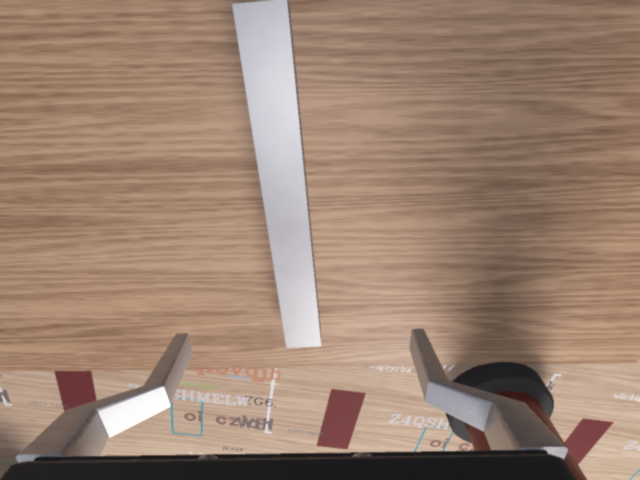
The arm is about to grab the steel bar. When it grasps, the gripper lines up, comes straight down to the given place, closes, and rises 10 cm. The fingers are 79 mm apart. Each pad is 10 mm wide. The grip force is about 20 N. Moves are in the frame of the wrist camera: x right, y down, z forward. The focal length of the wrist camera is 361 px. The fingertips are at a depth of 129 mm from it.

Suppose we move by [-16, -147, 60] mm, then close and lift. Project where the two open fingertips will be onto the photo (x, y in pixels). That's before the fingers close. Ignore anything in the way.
[201, 31] and [350, 26]

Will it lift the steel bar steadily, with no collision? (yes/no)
no

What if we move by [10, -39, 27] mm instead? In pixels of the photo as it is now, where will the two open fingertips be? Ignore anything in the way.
[234, 236] and [417, 231]

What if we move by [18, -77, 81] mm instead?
[271, 171] and [406, 168]
